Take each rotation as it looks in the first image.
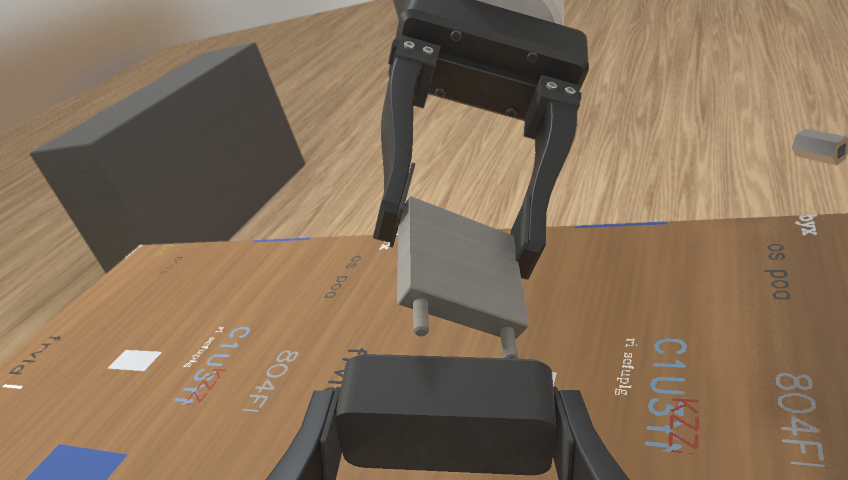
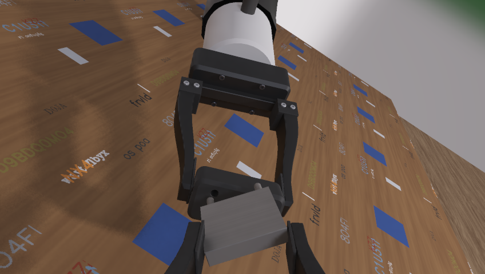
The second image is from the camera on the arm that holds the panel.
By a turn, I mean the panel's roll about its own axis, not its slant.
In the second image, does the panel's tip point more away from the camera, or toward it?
Away

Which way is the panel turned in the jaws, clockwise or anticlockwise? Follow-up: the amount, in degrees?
14° clockwise

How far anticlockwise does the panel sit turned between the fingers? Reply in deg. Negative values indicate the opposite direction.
-14
